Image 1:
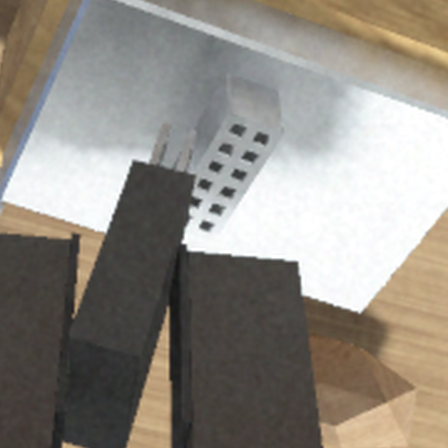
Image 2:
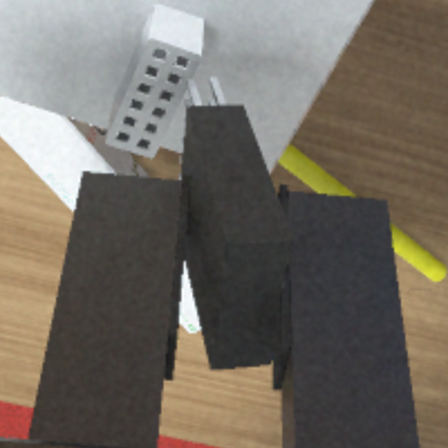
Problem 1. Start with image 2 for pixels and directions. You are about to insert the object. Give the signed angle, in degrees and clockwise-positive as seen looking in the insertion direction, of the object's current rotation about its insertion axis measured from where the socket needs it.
-16°
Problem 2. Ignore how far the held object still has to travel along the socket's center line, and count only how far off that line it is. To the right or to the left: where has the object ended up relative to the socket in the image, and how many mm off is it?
To the right, 7 mm
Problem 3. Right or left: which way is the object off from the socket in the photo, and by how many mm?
Right, 7 mm
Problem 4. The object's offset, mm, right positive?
7 mm
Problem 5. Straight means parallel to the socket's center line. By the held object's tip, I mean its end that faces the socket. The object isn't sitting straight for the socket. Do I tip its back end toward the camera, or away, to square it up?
Away
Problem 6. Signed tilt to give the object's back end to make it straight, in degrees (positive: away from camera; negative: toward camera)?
+6°
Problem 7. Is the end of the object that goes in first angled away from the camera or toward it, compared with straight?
away
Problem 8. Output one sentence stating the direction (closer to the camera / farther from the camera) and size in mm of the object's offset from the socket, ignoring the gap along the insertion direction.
The object is 2 mm farther from the camera.
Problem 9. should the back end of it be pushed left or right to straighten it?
left
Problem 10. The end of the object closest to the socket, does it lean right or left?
It leans left.
